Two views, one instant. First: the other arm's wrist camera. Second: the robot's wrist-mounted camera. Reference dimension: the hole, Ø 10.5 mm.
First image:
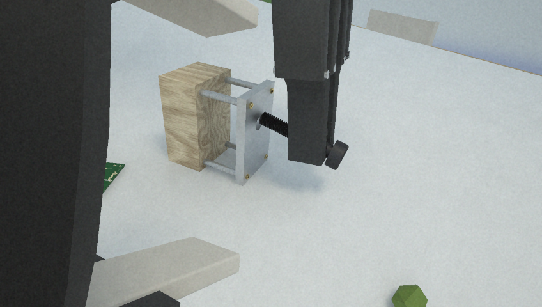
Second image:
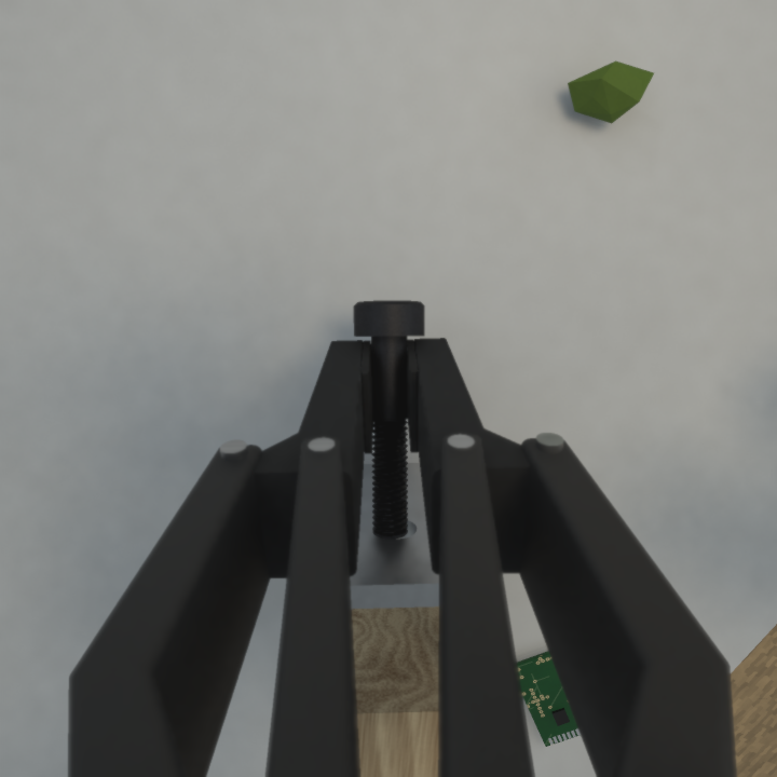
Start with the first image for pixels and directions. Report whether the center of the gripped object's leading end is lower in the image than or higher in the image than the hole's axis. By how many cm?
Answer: Higher, 0.46 cm
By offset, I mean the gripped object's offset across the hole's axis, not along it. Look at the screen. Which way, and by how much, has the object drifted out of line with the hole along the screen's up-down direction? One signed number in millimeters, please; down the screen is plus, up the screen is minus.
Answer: -4.6 mm
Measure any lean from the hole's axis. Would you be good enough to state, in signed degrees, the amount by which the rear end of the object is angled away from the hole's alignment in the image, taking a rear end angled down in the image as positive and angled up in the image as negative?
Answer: +11°
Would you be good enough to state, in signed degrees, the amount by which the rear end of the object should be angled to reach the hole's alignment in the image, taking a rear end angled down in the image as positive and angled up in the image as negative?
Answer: -11°
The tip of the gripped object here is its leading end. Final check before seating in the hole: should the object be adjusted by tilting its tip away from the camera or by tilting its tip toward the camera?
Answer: It should be adjusted by tilting its tip 5° away from the camera.
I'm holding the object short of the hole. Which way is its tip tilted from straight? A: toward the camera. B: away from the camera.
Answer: A
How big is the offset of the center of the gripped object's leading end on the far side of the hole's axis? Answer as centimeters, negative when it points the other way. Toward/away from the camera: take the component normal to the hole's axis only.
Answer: +0.02
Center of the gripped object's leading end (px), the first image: (262, 117)
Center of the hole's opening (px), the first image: (259, 123)
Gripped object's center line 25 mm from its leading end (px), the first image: (293, 133)
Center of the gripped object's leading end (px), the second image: (390, 532)
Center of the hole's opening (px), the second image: (398, 528)
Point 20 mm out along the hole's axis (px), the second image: (397, 463)
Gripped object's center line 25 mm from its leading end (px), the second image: (389, 443)
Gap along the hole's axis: 0.11 cm
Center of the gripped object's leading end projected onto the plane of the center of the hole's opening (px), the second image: (390, 536)
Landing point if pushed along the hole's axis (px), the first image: (261, 117)
